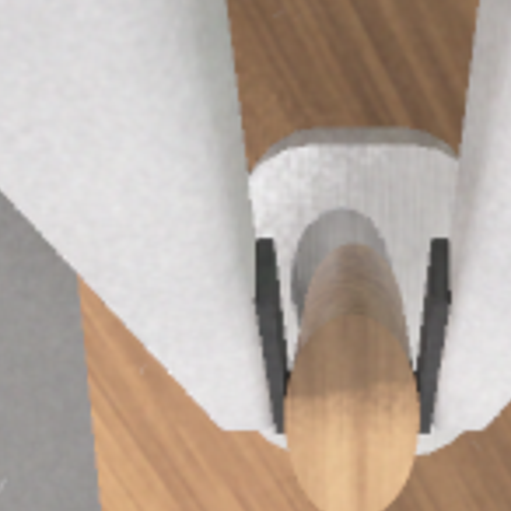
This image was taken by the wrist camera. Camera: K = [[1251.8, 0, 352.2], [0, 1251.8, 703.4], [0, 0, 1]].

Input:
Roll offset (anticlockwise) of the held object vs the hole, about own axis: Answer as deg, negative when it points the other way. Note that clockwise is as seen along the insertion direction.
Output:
0
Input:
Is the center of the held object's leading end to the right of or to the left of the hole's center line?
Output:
Right
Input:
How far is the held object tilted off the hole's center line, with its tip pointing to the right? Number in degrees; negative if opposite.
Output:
0
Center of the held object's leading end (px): (354, 326)
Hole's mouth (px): (341, 287)
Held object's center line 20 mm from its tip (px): (353, 367)
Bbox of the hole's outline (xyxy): [293, 210, 390, 361]
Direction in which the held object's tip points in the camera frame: [0.01, -0.47, 0.88]
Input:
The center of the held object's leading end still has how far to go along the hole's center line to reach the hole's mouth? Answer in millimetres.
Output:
Unclear from nearly end-on: probably 15 to 34 mm. A look from the side would help.
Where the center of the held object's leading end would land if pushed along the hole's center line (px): (353, 286)
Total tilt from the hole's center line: 0°
